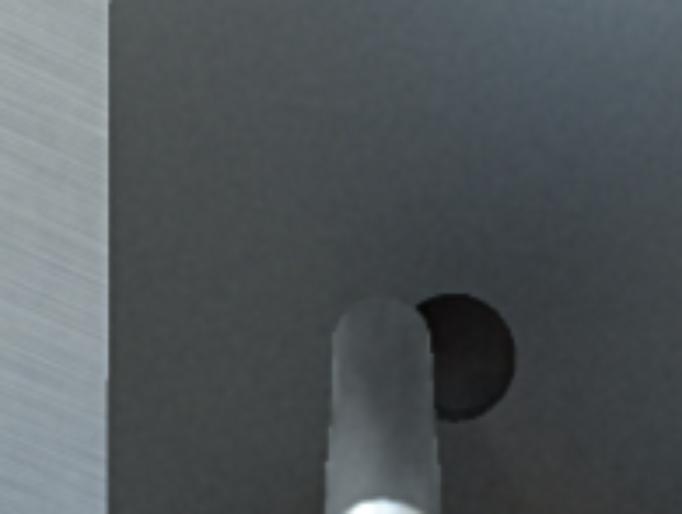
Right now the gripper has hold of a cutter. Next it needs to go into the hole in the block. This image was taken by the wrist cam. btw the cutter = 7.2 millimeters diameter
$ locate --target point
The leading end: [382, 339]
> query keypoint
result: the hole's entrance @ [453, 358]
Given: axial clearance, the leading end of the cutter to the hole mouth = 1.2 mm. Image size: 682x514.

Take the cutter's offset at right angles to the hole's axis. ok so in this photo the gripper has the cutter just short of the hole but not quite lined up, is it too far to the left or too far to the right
too far to the left

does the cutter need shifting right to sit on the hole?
yes

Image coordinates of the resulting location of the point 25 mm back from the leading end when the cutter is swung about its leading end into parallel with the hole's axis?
[356, 346]

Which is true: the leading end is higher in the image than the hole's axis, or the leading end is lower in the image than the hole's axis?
higher

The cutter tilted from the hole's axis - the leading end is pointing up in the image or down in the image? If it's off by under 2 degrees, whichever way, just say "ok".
up

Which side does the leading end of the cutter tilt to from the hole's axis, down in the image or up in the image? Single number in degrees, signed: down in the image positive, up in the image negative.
-21

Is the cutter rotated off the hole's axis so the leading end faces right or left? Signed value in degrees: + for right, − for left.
-3

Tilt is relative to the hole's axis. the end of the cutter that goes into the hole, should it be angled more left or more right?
right

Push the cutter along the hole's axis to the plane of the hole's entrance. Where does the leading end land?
[383, 339]

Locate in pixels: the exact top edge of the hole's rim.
[453, 292]
